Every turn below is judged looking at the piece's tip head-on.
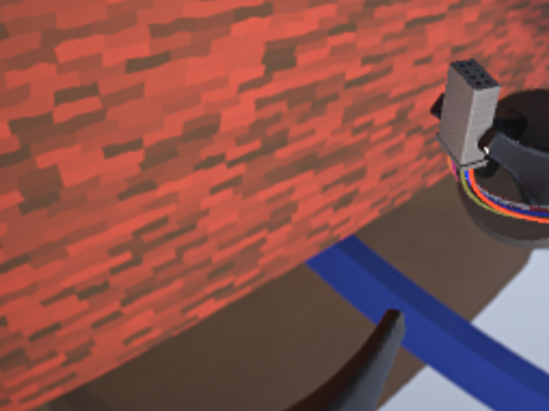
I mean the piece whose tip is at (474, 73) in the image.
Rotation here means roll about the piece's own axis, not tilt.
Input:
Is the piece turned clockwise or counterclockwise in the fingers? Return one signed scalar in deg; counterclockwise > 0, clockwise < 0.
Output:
-16.2

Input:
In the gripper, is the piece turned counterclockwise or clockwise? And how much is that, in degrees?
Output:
16.2° clockwise
